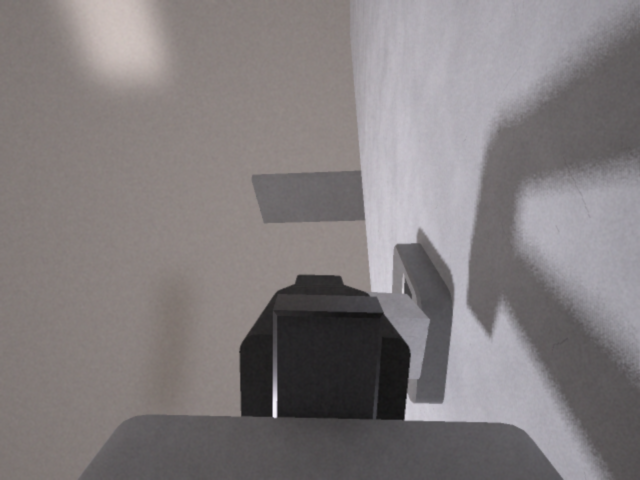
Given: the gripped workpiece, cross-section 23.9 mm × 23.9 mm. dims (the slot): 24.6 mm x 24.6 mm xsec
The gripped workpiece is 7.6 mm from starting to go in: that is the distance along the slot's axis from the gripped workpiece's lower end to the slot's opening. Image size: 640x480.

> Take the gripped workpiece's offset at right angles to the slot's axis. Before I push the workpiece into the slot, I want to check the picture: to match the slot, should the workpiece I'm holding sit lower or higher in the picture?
higher
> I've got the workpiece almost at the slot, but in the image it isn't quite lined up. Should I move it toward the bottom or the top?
top
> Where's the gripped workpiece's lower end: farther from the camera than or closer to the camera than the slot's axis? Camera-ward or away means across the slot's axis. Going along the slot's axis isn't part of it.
closer
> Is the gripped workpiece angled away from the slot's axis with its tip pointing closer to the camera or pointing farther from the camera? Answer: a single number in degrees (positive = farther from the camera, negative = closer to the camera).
10
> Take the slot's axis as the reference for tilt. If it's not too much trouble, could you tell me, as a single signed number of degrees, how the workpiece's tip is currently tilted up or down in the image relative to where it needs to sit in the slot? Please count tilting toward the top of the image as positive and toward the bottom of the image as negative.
-3°
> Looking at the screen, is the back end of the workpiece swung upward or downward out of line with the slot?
upward
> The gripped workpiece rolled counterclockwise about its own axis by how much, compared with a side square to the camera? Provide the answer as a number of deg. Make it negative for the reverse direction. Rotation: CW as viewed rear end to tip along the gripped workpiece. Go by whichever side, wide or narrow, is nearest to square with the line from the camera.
-27
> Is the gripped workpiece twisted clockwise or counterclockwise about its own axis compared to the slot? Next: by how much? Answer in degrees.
counterclockwise, 8°
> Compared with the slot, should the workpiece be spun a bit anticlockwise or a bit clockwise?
clockwise
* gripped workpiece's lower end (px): [413, 333]
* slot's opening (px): [406, 304]
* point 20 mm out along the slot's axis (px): [369, 304]
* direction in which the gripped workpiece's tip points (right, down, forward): [0.99, 0.07, 0.10]
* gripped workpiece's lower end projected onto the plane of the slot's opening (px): [433, 333]
